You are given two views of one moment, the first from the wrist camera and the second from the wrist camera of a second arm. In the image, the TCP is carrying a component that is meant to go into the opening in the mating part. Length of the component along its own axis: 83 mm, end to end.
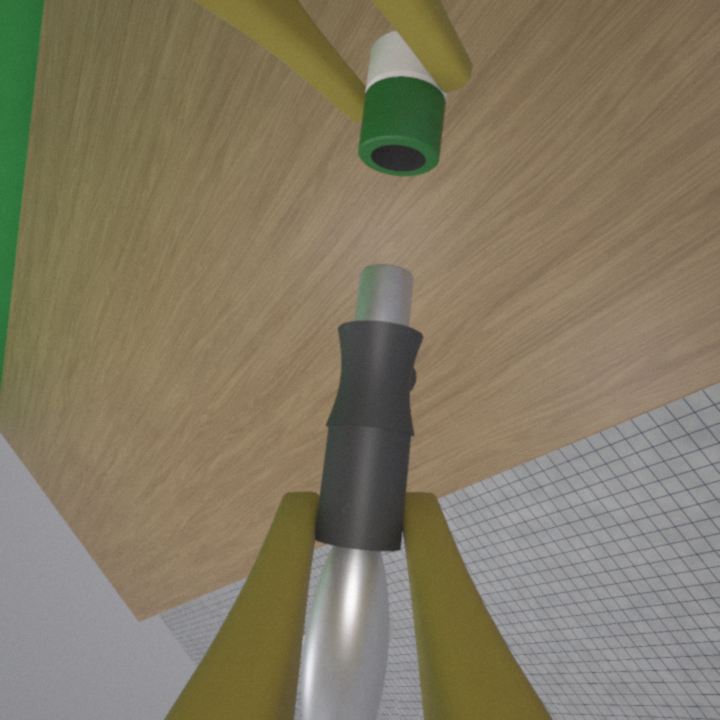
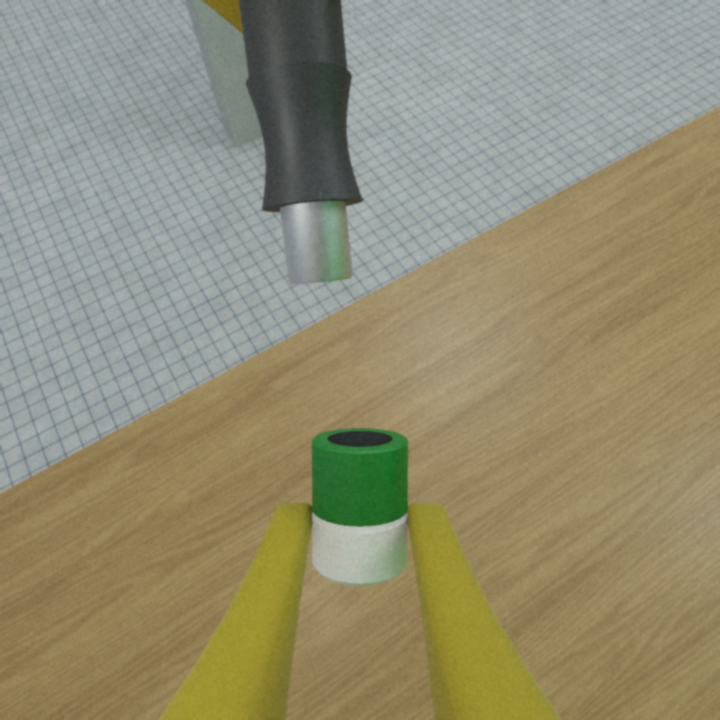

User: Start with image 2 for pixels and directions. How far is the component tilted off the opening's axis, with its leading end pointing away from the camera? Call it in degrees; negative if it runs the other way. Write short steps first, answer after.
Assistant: Leading end at (321, 281)
30 mm back along its center line: (299, 82)
If it were straight, that would be at (319, 89)
The difference has a component of 8.5 px towards the camera
At about 2.82 px/mm, that's 8.5 / 2.82 = 3.0 mm
Its tail end leans asin(3.0 / 30) = 6° that way, so its leading end points away from the camera
Answer: 6

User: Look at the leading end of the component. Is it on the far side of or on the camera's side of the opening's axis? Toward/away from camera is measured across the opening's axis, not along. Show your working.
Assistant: Image 2: leading end at (321, 281), opening at (360, 438)
Image 1: leading end at (386, 274), opening at (398, 158)
Let g be the gap along the axis, d the offset away from image 2's camera, and s the offset to the right in image 2
s ≈ -6.6 mm
In image 2 it looks 25.4 mm out along the axis: 0.97 g + 0.24 d + 0.01 s = 25.4
In image 1 it looks 0.6 mm across the axis (right is positive): 0.65 d - 0.76 s = 0.6
Solving: g = 27.9 mm, d = -6.8 mm
Answer: camera's side

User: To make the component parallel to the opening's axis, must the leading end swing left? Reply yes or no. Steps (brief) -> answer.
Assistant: Leading end at (321, 281)
30 mm back along its center line: (299, 82)
If it were straight, that would be at (319, 89)
The difference has a component of 19.2 px left
At about 6.46 px/mm, that's 19.2 / 6.46 = 3.0 mm
Its tail end leans asin(3.0 / 30) = 6° that way, so its leading end points right
Answer: yes

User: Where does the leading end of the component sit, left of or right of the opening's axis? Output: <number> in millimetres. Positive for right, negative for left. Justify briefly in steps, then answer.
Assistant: Leading end at (321, 281), opening at (360, 438)
Gap along the axis ≈ 28.0 mm
Pushed straight in, it lands at (322, 448)
Its miss has a component of 37.7 px left
Scale that way ≈ 5.7 px/mm
Offset = 37.7 / 5.7 = 6.6 mm
Answer: -6.6
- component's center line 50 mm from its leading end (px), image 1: (357, 546)
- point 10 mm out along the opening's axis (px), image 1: (392, 203)
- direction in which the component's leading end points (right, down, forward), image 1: [0.11, -0.97, 0.22]
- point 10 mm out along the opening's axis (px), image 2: (360, 384)
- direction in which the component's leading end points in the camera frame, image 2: [0.10, 0.98, 0.20]
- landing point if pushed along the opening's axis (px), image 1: (403, 136)

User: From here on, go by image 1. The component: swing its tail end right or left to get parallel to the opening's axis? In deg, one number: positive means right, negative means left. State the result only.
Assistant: -1

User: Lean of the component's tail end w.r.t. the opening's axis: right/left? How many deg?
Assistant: right, 1 degree
